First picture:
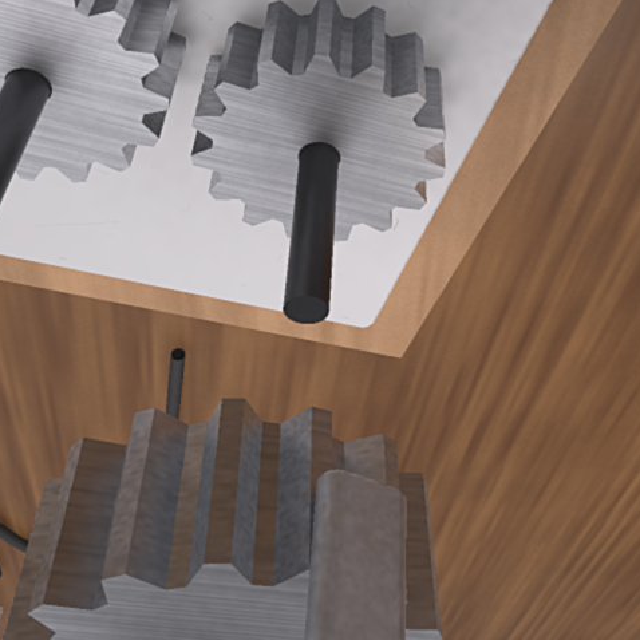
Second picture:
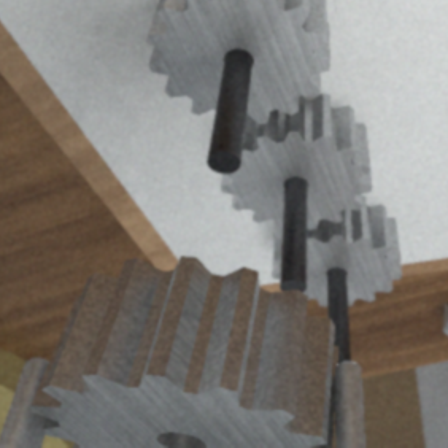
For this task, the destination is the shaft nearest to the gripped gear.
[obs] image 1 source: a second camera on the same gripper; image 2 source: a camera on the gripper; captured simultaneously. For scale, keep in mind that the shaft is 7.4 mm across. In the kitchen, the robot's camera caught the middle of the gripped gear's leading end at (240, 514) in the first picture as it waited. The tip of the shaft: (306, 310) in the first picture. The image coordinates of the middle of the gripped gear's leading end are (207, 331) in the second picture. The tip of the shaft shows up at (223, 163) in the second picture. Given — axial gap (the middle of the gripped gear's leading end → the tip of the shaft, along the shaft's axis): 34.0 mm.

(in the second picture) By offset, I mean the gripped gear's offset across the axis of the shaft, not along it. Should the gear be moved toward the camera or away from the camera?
toward the camera
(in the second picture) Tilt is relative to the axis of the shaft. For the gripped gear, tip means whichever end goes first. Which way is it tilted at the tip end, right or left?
right
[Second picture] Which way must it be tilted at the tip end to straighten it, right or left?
left
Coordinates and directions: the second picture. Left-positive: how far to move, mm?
1.3 mm
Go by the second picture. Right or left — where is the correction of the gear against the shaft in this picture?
Left
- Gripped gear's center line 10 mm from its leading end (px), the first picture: (234, 595)
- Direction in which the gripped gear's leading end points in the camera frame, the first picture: [-0.06, -0.61, 0.79]
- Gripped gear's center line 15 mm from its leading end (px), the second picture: (186, 421)
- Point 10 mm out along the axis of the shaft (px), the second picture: (218, 200)
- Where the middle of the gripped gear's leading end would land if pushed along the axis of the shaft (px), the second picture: (227, 183)
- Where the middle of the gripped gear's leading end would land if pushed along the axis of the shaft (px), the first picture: (268, 295)
